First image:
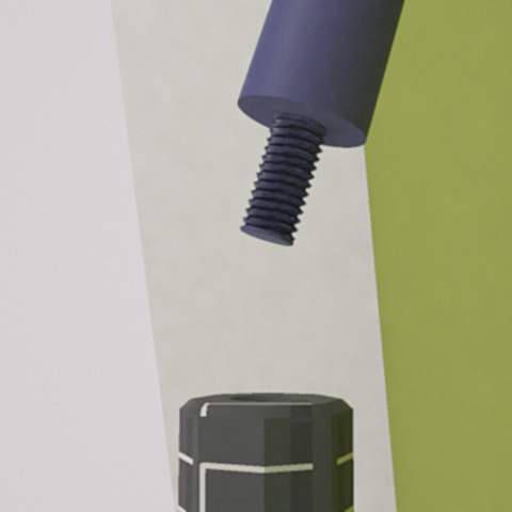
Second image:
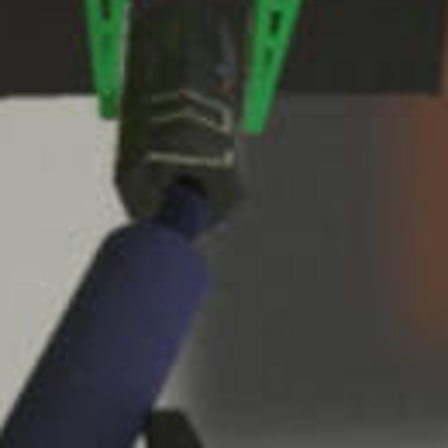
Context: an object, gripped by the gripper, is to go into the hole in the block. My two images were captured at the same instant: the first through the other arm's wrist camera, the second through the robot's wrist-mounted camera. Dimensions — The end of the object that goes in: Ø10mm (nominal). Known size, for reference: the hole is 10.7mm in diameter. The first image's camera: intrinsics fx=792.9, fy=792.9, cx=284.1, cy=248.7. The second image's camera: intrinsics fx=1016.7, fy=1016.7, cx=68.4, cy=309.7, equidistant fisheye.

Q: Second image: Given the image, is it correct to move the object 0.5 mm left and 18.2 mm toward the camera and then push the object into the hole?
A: Not yet. That move goes the wrong way. Swing the object's tail end 17 degrees right, pivoting on its leading end. Shift the object 0.5 mm left and 18.2 mm away from the camera. Then push it straight in.

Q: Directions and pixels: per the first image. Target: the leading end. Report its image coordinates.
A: (266, 238)

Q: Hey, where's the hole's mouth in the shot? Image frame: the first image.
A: (261, 398)

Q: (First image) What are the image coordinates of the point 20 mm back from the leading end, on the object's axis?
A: (299, 128)

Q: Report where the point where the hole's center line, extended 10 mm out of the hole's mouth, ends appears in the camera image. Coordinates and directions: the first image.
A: (261, 345)

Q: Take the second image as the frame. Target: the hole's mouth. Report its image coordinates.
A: (183, 193)

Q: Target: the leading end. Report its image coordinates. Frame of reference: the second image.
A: (185, 207)

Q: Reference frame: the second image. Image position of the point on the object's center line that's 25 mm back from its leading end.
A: (147, 283)

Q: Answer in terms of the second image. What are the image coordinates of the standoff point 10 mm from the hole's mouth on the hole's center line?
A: (182, 219)

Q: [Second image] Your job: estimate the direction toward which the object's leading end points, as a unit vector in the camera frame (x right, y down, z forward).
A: [0.37, -0.65, 0.66]

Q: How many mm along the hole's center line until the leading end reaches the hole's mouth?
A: 28.5 mm

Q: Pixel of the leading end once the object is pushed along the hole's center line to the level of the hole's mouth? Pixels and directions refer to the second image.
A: (185, 131)

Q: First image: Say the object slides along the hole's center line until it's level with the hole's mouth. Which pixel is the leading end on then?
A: (265, 408)

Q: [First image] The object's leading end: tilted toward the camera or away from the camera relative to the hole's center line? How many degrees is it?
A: 1 degree toward

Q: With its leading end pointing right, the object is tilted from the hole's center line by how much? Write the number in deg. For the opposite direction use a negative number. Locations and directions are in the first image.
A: -17

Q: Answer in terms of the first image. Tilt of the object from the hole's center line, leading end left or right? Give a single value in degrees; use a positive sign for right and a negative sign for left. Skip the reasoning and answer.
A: -17
